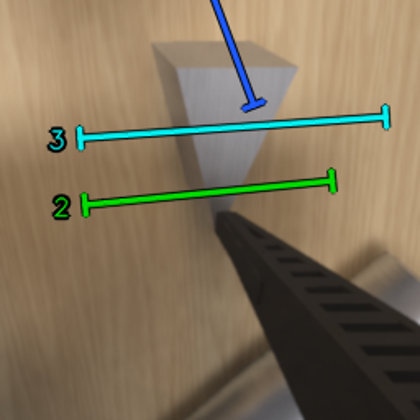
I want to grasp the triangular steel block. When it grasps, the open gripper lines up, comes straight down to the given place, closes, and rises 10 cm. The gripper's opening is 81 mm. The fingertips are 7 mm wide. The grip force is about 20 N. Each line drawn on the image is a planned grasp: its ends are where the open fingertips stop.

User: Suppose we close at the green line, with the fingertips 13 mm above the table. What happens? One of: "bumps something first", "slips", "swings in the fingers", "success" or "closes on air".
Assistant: success
